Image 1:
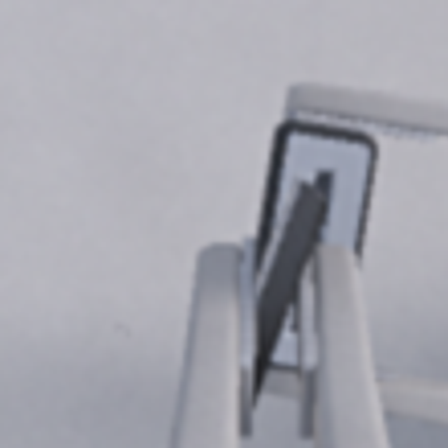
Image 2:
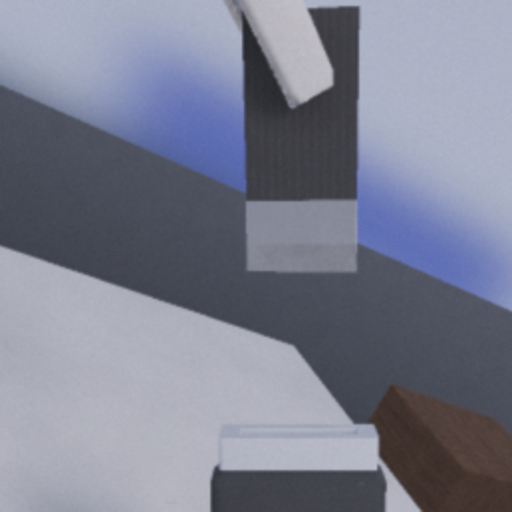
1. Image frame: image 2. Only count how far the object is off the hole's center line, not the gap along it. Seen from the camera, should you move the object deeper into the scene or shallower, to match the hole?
Shallower
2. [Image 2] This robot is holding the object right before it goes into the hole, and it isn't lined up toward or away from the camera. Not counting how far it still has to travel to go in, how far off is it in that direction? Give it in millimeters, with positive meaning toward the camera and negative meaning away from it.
-4.9 mm
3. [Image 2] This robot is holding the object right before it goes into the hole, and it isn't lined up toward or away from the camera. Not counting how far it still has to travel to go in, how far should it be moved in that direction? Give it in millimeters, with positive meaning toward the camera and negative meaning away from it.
+4.9 mm
